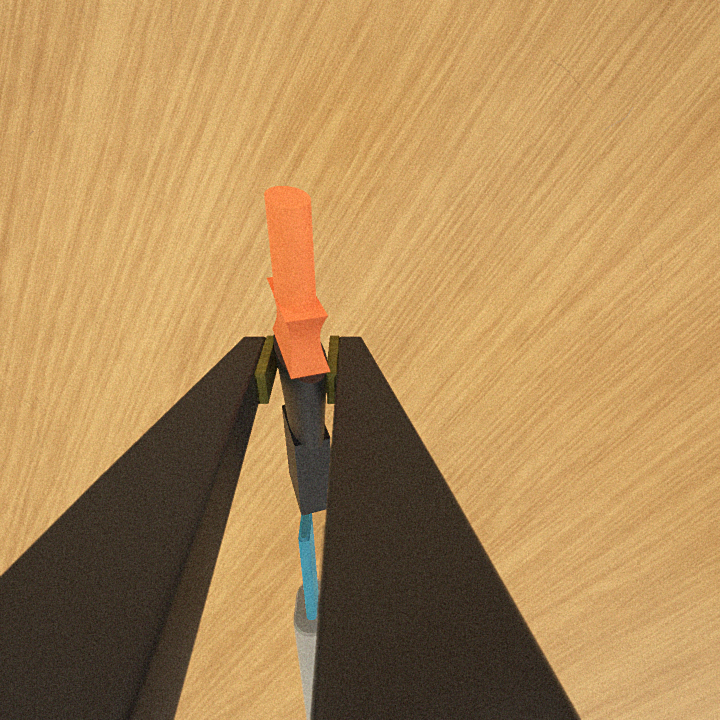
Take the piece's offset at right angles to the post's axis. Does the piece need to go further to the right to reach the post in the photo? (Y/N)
N
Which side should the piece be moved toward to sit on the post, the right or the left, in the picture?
left
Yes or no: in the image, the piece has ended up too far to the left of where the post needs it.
No
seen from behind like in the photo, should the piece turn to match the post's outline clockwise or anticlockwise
clockwise
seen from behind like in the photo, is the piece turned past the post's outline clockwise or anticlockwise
anticlockwise
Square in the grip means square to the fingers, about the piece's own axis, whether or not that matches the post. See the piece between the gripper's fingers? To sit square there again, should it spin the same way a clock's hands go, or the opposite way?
It should spin the same way as a clock's hands, by 18.5°.
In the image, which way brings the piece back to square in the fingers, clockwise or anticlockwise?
clockwise
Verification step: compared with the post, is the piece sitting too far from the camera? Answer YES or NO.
YES
